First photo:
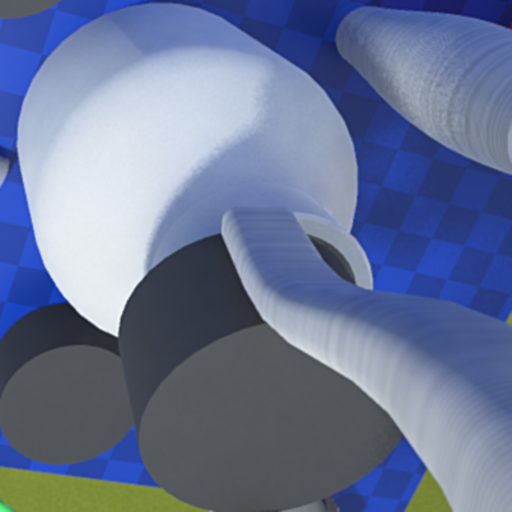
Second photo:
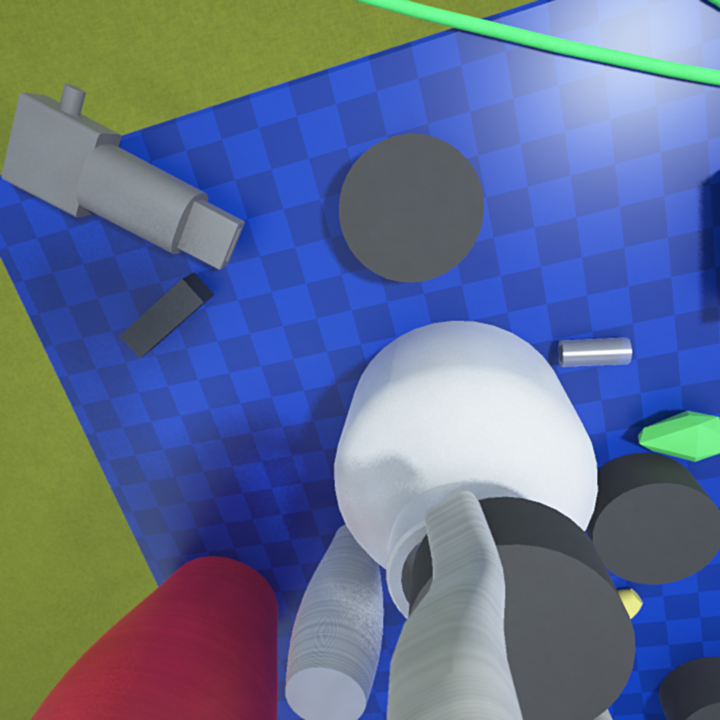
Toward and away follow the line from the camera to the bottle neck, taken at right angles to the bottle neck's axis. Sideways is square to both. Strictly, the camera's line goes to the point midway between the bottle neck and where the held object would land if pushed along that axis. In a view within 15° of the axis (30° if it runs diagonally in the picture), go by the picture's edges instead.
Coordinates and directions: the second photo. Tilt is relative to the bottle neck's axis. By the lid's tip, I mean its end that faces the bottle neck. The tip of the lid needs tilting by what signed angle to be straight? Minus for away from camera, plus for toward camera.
+9°
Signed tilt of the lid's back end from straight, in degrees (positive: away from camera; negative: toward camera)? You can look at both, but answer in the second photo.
-9°
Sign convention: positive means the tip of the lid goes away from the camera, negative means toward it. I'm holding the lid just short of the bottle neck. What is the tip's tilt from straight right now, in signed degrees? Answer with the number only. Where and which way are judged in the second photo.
9
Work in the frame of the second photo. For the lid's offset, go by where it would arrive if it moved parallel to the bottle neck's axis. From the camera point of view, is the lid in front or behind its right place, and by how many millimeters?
In front, 3.1 mm
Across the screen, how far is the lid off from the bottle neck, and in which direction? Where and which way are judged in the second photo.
9.6 mm to the right
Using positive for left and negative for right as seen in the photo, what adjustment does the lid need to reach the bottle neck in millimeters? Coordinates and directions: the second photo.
+9.6 mm
